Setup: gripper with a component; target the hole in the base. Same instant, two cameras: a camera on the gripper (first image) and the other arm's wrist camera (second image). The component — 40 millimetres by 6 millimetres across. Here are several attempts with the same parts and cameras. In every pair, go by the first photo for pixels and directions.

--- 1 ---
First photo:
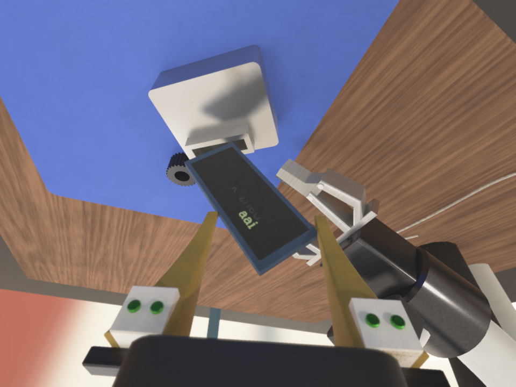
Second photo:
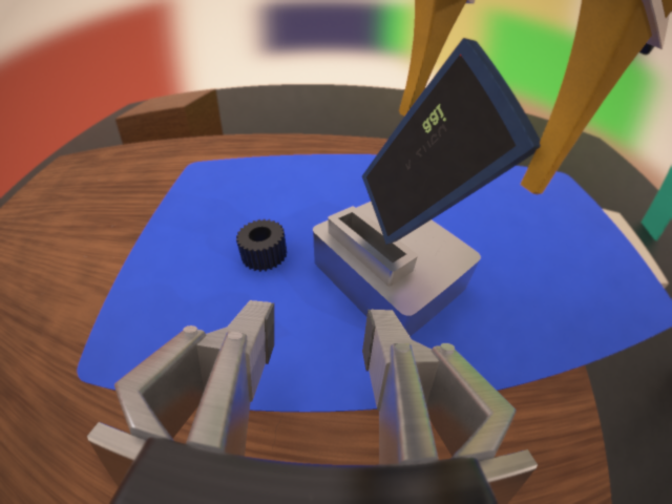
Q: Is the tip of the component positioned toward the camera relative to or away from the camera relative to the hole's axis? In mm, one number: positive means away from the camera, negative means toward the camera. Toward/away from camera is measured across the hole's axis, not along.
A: -4.4
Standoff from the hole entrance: 12.7 mm

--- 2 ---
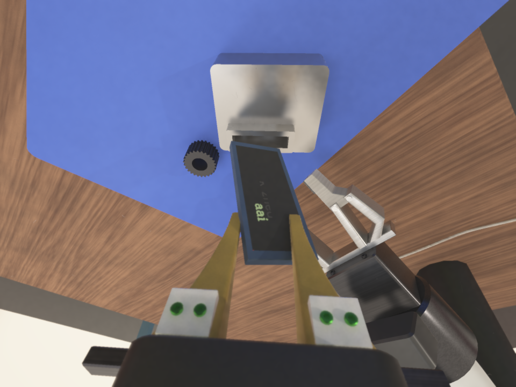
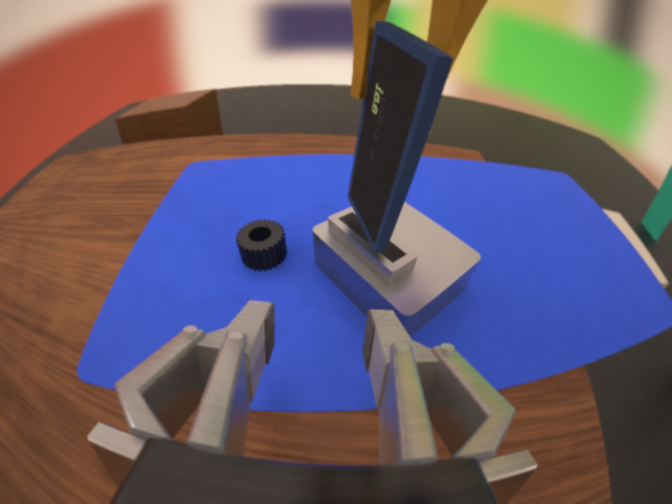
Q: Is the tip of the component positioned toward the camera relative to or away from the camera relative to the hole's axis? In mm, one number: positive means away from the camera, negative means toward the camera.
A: 1.6
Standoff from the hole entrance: 6.5 mm

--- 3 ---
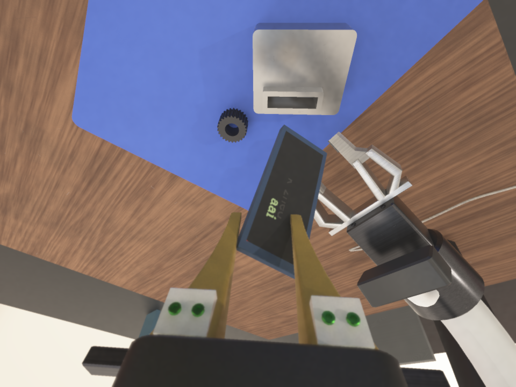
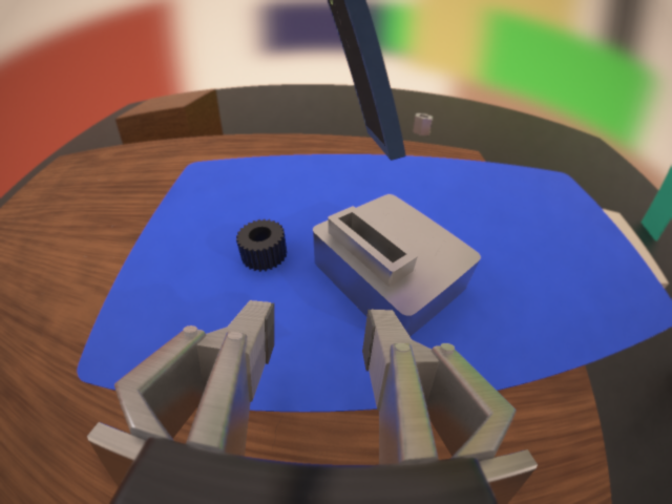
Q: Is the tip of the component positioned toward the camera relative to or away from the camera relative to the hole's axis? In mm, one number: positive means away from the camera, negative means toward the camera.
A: 5.9
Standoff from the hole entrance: 56.7 mm

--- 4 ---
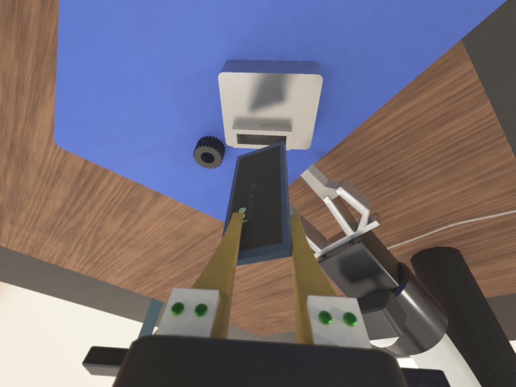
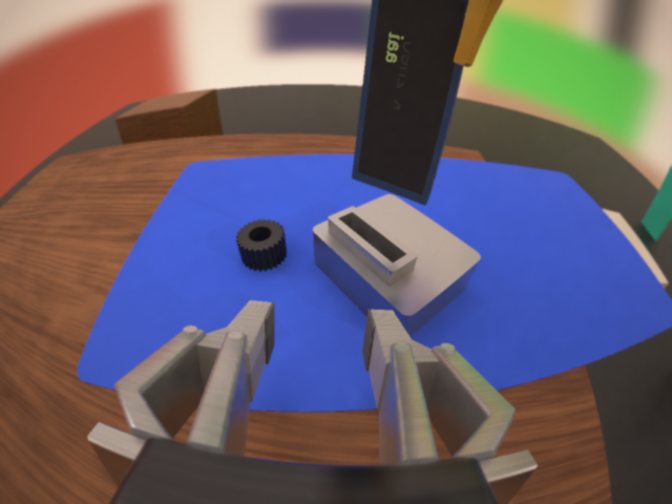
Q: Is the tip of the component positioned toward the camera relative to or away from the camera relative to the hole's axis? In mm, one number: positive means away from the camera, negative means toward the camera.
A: -8.0
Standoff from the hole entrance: 27.4 mm

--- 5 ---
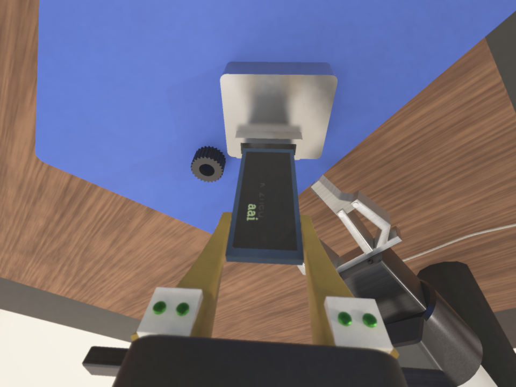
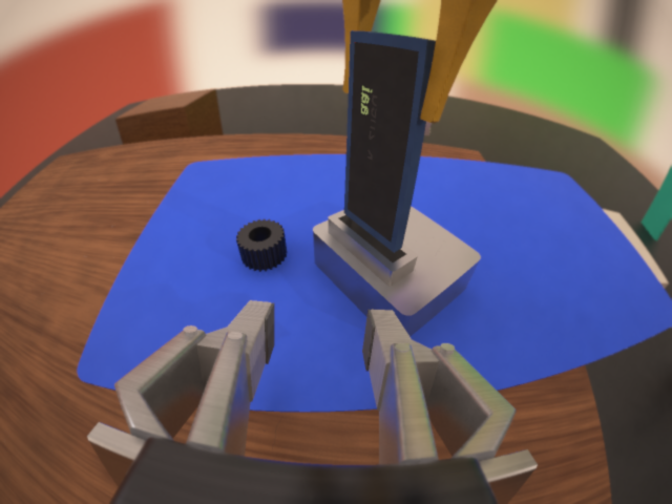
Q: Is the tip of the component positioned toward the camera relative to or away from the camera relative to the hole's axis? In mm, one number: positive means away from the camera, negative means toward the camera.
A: 0.0
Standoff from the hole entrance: 3.6 mm

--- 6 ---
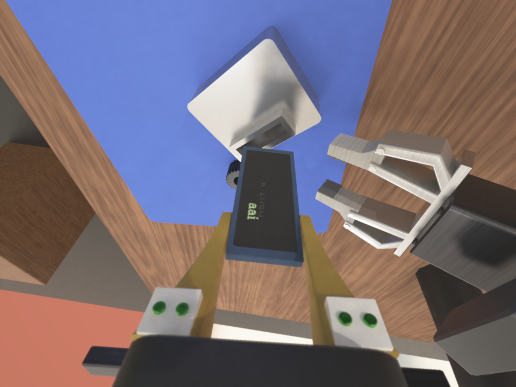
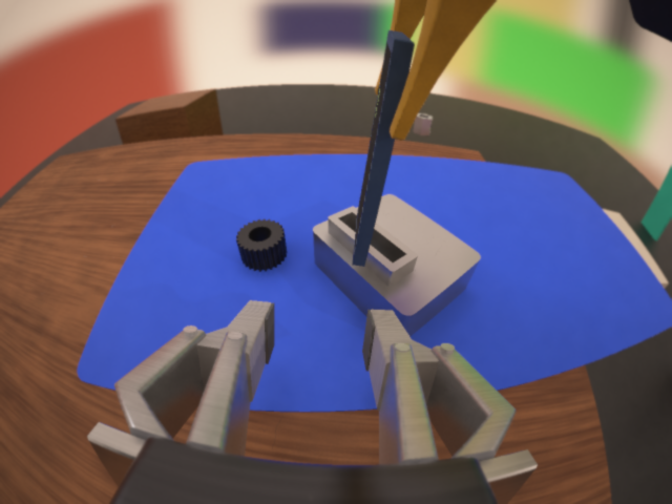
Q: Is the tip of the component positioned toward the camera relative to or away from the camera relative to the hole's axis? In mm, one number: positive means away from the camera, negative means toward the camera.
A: 5.4
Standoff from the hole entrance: 4.2 mm
